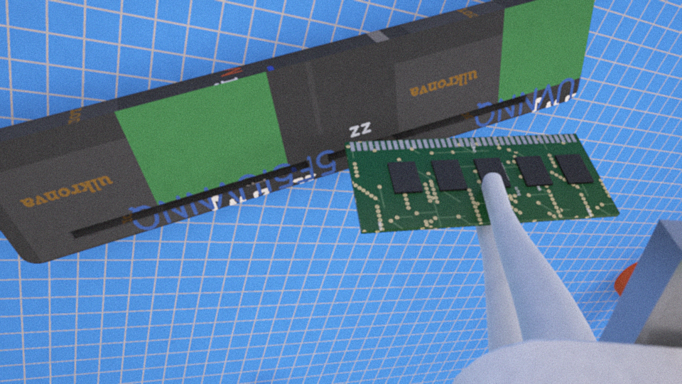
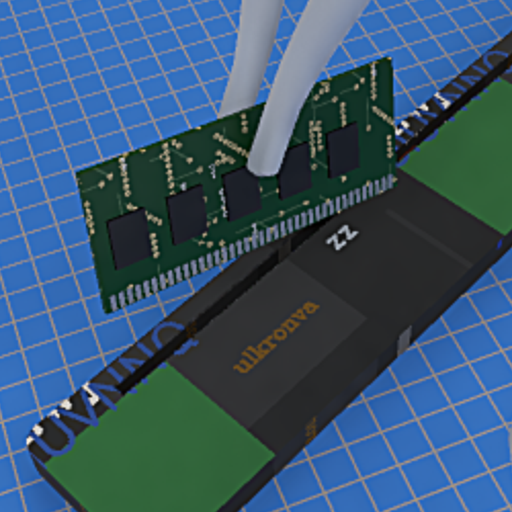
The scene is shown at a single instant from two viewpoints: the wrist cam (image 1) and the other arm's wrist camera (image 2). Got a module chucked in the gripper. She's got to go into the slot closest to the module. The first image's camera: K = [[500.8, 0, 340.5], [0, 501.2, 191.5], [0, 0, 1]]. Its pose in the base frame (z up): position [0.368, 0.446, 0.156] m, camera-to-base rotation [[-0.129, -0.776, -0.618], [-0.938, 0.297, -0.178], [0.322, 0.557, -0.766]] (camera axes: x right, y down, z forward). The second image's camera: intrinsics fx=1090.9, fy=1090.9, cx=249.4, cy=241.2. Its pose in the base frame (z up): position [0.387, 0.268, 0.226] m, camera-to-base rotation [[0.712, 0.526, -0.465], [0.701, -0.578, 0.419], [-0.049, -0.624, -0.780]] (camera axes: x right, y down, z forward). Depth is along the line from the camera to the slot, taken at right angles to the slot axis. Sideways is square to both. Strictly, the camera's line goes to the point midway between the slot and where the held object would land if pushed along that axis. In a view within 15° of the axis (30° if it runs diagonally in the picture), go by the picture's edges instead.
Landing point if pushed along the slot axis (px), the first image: (432, 109)
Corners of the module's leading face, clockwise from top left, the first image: (350, 141), (570, 133), (568, 136), (349, 144)
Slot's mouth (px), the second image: (243, 285)
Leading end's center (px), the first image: (464, 138)
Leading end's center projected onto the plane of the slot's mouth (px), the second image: (264, 303)
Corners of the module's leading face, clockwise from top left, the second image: (111, 309), (386, 186), (391, 189), (114, 312)

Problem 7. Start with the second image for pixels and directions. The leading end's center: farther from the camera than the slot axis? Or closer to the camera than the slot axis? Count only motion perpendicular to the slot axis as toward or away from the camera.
Closer

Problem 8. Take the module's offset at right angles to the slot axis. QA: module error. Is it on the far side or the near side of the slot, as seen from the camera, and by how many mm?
Near side, 5.9 mm

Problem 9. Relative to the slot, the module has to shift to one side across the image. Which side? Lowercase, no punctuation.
left

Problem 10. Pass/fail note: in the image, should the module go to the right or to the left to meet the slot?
To the left

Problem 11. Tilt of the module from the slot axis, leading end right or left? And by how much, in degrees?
2 deg right

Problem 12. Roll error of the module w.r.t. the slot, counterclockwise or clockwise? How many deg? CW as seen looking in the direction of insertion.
9 deg clockwise
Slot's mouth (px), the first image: (431, 127)
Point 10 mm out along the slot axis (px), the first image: (444, 140)

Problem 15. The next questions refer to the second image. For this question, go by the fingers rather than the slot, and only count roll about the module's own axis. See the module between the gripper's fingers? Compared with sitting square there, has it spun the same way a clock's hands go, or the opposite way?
It has spun the same way as a clock's hands, by 2°.
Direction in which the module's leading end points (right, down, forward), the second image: [0.10, 0.86, 0.51]
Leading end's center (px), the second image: (260, 245)
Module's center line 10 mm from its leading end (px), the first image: (472, 162)
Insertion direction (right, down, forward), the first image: [-0.32, -0.56, 0.77]

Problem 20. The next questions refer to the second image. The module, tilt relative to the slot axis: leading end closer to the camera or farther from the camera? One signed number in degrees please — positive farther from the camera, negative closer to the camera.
-21
